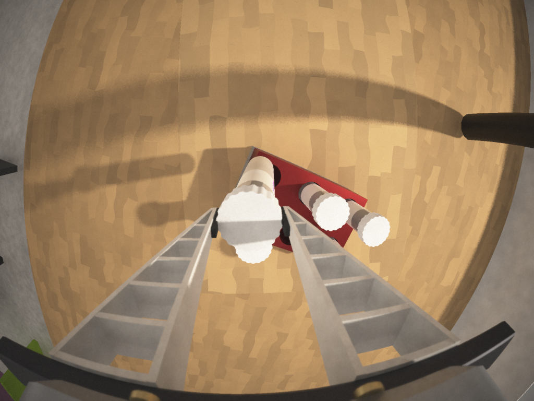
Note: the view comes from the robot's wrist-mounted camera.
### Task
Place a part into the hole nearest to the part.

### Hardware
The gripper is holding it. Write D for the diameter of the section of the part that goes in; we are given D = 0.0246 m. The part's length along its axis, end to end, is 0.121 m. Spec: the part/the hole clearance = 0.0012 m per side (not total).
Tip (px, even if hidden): (260, 169)
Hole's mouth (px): (268, 176)
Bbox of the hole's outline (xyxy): [255, 163, 281, 189]
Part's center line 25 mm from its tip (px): (258, 175)
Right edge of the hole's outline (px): (281, 176)
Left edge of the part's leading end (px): (248, 169)
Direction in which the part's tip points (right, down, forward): [0.02, -0.33, 0.94]
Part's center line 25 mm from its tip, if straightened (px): (262, 173)
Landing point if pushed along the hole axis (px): (258, 165)

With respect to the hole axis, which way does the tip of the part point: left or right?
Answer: Right

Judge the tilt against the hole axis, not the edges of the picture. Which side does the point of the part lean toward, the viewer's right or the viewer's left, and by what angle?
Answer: The viewer's right, 8°

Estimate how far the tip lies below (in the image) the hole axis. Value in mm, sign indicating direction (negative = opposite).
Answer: -11.1

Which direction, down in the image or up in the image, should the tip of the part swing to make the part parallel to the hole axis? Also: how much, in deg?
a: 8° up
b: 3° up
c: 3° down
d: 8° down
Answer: c

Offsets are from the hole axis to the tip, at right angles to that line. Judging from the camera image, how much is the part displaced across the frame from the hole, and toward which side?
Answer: 10.1 mm toward the left

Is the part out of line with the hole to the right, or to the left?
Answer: left
